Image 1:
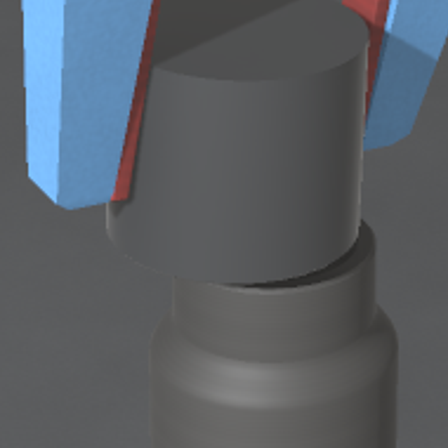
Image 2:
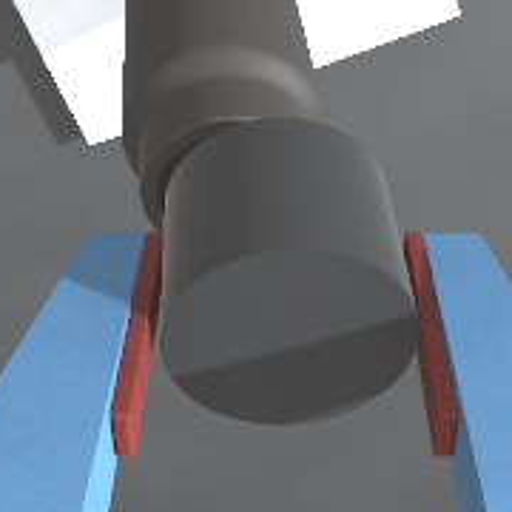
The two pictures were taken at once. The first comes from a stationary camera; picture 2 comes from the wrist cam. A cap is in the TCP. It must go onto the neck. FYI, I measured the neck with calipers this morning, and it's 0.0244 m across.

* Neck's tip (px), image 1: [274, 240]
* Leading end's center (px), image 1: [233, 226]
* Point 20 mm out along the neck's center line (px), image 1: [274, 89]
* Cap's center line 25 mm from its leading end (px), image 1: [240, 31]
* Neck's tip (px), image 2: [231, 192]
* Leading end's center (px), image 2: [276, 207]
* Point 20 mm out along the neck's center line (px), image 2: [243, 294]
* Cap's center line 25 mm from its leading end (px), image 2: [290, 343]
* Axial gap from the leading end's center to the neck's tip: 3.6 mm
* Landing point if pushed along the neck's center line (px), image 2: [273, 190]
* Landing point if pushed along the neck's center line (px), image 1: [233, 253]
